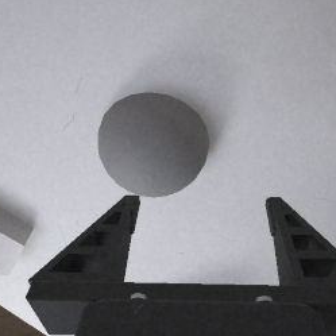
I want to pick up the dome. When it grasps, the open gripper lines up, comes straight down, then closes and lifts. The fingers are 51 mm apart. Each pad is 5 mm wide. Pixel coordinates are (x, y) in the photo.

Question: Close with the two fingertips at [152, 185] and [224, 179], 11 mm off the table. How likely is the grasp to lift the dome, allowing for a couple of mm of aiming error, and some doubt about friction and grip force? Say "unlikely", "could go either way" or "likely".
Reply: unlikely
